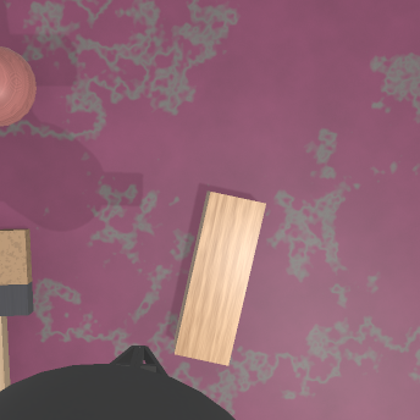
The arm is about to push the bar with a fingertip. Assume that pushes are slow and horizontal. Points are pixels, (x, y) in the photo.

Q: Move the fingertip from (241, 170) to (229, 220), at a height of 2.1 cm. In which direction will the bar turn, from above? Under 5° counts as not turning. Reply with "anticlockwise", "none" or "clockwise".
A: none
